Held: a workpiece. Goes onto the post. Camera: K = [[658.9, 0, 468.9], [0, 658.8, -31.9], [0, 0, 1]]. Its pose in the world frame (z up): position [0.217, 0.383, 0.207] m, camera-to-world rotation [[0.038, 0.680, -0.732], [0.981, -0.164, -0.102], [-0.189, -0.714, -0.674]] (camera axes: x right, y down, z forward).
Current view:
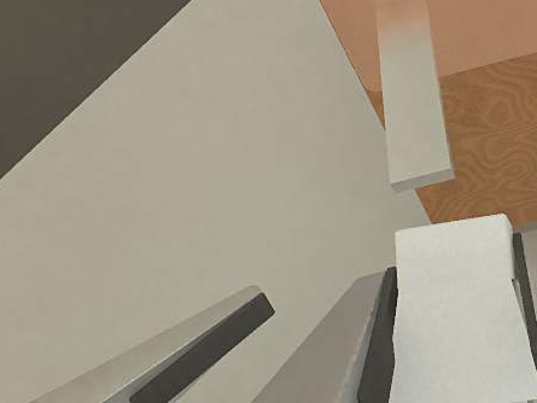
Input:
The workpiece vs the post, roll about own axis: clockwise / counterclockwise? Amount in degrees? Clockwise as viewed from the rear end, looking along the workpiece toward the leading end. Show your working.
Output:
Across its leading end, its midline runs from [401, 236] to [508, 219]
Matched to the post, that would run from [401, 236] to [508, 219]
So it's rolled about 0°
Final answer: 0°

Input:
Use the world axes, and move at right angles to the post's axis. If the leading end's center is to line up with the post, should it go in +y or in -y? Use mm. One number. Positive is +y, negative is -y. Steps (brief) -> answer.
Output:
Move right ≈ -3.9 mm, along [-0.13, 0.98, -0.15]
Move away from the camera ≈ -3.6 mm, along [0.02, -0.15, -0.99]
y: -3.9 × 0.98 + -3.6 × -0.15 = -3.3 mm
Final answer: -3.3

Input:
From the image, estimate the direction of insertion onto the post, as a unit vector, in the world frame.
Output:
[-0.99, -0.13, 0.00]

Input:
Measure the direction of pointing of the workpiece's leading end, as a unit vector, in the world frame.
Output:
[-0.96, -0.03, 0.27]

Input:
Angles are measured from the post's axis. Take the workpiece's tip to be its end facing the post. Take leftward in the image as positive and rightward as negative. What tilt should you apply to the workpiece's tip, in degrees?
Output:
3°

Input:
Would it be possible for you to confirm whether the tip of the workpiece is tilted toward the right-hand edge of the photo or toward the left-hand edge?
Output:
It is tilted toward the right-hand edge.

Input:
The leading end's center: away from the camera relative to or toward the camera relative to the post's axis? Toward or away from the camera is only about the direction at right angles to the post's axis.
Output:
Away

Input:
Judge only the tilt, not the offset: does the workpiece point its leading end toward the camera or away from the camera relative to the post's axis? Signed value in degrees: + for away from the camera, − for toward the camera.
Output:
-16

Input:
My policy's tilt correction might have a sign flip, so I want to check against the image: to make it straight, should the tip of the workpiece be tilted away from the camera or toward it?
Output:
The tip should be tilted away from the camera.

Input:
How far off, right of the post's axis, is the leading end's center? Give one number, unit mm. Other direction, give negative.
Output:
3.9

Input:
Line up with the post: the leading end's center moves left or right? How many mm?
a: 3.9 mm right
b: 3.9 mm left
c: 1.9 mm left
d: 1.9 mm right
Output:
b

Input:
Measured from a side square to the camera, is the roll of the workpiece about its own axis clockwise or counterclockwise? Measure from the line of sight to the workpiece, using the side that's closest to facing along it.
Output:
Counterclockwise
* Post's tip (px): [422, 181]
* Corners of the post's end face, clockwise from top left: [389, 183], [451, 168], [455, 178], [395, 193]
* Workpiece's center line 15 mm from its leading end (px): [466, 339]
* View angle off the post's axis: 59°
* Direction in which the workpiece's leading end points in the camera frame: [-0.12, -0.84, 0.53]
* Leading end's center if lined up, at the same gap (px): [427, 220]
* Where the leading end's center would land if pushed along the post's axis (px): [448, 188]
